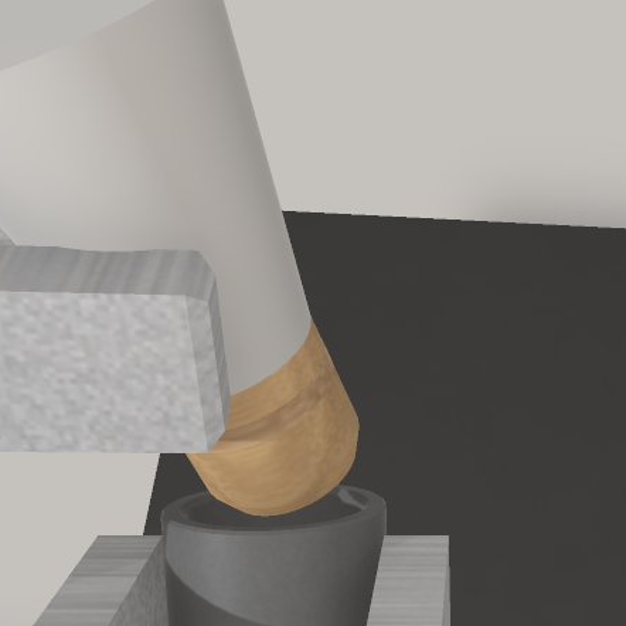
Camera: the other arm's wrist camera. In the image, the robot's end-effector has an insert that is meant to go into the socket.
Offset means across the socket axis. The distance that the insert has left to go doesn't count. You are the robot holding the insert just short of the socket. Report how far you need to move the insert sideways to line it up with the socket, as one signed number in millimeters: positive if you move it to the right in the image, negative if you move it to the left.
-2 mm
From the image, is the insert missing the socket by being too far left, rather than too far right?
No
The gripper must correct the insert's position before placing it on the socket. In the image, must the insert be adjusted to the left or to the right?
To the left
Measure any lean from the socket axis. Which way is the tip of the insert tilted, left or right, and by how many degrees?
Right, 21 degrees
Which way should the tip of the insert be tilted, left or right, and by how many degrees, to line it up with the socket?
Left, 21 degrees
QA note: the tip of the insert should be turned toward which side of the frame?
Left
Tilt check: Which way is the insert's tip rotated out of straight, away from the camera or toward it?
The tip is rotated 27° away from the camera.
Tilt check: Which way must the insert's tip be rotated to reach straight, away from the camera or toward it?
The tip must be rotated 27° toward the camera.
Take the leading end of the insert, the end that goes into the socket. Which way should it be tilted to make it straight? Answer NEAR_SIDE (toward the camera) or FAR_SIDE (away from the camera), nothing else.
NEAR_SIDE
